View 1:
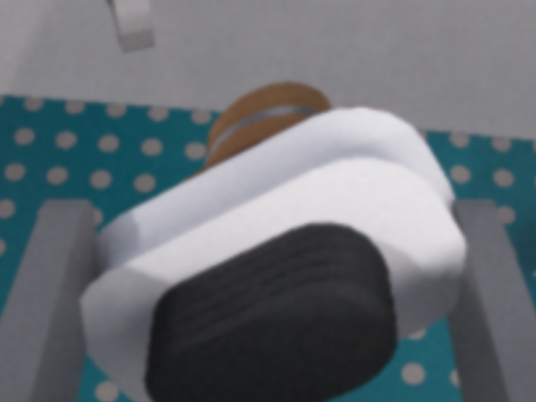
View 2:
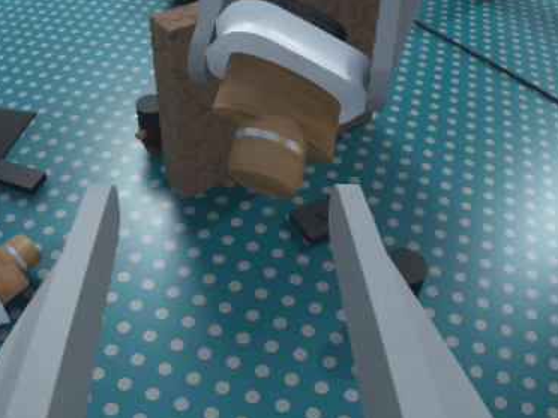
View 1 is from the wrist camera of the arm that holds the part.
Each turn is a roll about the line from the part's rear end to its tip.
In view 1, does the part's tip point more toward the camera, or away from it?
Away
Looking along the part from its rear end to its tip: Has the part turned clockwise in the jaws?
No
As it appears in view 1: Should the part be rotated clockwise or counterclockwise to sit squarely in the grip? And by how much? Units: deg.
31 degrees clockwise
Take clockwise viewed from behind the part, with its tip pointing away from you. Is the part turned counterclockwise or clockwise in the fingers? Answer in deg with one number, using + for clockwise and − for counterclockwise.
-31
